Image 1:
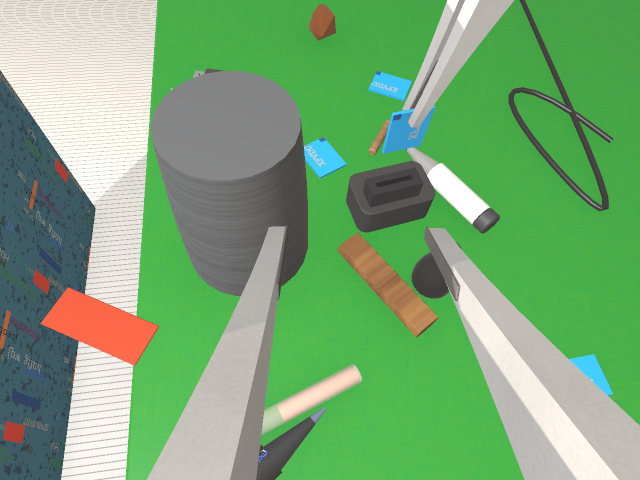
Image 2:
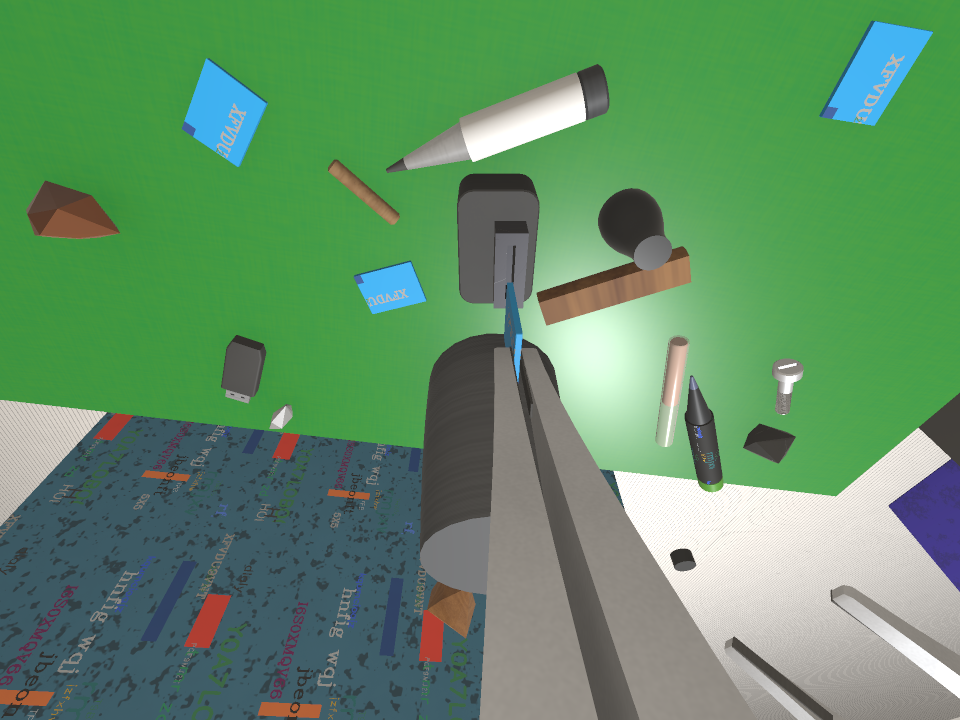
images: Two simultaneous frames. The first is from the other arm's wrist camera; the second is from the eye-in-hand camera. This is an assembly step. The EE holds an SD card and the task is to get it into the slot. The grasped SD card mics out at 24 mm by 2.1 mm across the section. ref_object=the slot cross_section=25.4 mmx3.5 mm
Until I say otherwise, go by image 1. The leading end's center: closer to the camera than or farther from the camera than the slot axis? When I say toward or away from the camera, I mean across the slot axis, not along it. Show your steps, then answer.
Image 1: leading end at (401, 148), slot at (394, 181)
Image 2: leading end at (508, 310), slot at (510, 273)
Let g be the gap along the axis, d the offset away from image 1's camera, and s the offset to the right in image 1
s ≈ -1.8 mm
In image 1 it looks 19.3 mm out along the axis: 0.63 g + 0.78 d = 19.3
In image 2 it looks 13.6 mm out along the axis: 0.46 g - 0.62 d - 0.63 s = 13.6
Solving: g = 28.9 mm, d = 1.4 mm
=> Farther

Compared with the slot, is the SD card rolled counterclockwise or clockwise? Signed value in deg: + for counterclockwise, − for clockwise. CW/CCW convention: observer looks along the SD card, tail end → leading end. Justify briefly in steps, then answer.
Across its leading end, its midline runs from (382, 152) to (419, 144)
Matched to the slot, that would run from (382, 152) to (419, 144)
So it's rolled about 0°
=> 0

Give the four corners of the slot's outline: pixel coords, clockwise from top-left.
(375, 183), (411, 174), (413, 178), (377, 187)

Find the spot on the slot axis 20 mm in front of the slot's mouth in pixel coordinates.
(400, 161)

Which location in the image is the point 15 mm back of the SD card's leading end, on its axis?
(406, 131)

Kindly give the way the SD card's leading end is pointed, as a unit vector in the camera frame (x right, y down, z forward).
[-0.05, 0.47, 0.88]

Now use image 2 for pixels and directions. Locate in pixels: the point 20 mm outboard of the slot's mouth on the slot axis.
(513, 297)

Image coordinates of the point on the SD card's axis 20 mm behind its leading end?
(513, 342)

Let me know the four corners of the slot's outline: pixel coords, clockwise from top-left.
(507, 245), (515, 245), (512, 299), (504, 299)

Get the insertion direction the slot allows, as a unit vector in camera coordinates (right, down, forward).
[0.00, -0.62, 0.78]

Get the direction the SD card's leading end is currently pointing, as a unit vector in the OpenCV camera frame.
[-0.04, -0.63, 0.78]

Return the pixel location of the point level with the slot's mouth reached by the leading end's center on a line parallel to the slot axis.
(504, 274)

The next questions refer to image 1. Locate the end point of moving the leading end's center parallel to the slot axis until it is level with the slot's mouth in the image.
(392, 178)
